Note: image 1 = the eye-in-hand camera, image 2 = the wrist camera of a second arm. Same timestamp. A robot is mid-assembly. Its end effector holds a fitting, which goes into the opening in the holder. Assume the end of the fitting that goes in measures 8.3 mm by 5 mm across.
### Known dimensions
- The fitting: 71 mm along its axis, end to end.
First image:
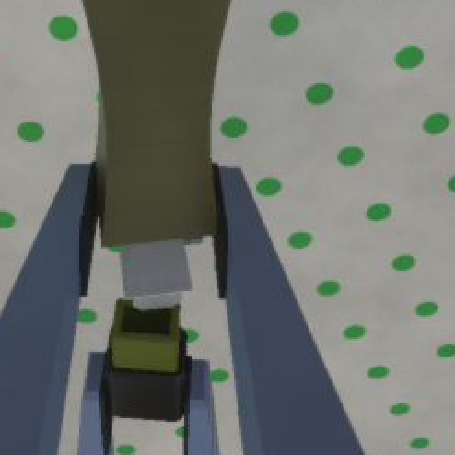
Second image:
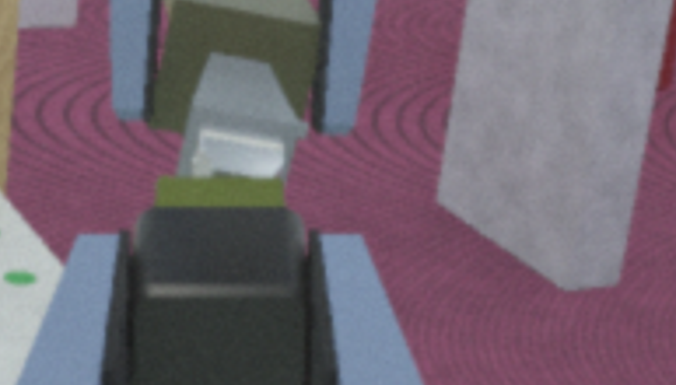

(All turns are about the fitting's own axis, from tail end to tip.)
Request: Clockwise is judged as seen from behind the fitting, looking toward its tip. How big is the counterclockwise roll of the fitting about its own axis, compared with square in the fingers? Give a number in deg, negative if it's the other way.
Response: 7.8

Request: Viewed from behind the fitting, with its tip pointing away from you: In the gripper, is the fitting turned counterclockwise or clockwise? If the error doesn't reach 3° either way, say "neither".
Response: Counterclockwise

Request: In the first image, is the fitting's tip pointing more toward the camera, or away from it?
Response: Away
